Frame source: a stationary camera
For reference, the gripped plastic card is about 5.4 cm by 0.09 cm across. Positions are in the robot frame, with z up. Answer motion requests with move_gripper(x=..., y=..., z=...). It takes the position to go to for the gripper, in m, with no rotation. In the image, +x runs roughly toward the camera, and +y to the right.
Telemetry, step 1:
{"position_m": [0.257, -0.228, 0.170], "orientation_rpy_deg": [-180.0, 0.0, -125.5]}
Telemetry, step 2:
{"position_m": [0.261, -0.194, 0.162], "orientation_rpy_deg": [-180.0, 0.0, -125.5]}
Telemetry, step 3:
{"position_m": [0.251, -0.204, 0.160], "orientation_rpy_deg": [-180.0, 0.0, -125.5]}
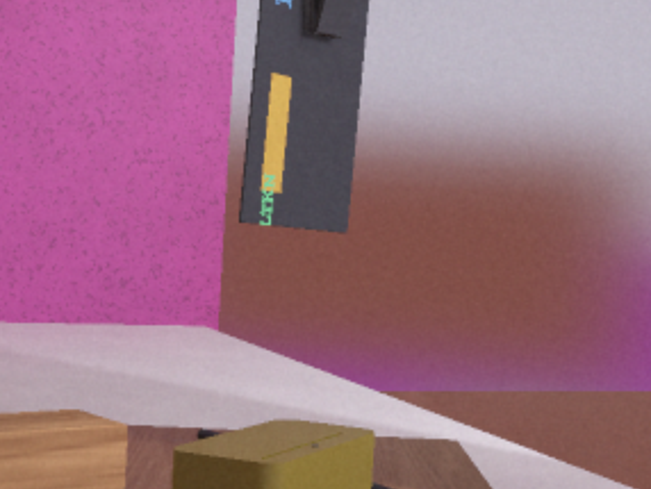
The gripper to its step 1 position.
move_gripper(x=0.257, y=-0.228, z=0.170)
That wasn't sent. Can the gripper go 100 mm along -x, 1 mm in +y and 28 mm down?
move_gripper(x=0.151, y=-0.203, z=0.132)
